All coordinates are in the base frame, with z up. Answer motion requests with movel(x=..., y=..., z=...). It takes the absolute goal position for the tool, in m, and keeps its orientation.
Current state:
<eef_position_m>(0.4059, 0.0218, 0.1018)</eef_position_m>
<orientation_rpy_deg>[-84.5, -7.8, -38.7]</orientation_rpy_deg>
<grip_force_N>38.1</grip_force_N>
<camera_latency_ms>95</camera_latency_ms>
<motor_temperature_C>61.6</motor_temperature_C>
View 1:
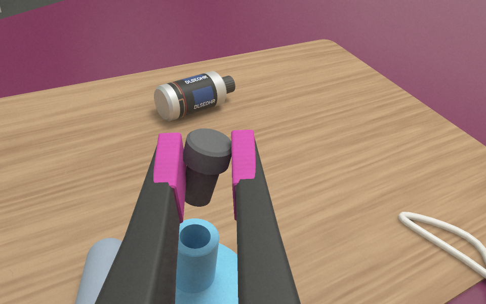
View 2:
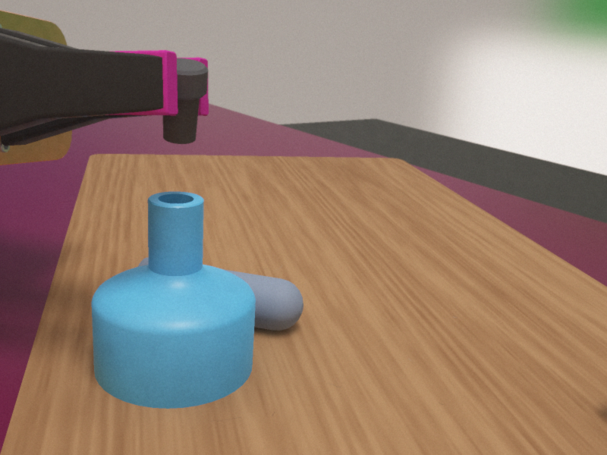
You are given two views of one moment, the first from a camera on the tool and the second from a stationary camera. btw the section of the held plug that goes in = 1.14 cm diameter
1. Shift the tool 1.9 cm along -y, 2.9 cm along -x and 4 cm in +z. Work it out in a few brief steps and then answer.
Now at (0.4059, 0.0218, 0.1018)
Move by (-0.0290, -0.0190, 0.0400)
x: 0.4059 - 0.0290 = 0.3769
y: 0.0218 - 0.0190 = 0.0028
z: 0.1018 + 0.0400 = 0.1418
Answer: movel(x=0.3769, y=0.0028, z=0.1418)

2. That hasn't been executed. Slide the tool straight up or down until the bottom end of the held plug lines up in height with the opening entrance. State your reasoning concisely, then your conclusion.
Now at (0.4059, 0.0218, 0.1018)
Move by (0.0000, 0.0000, -0.0207)
x: 0.4059 + 0.0000 = 0.4059
y: 0.0218 + 0.0000 = 0.0218
z: 0.1018 - 0.0207 = 0.0811
Answer: movel(x=0.4059, y=0.0218, z=0.0811)
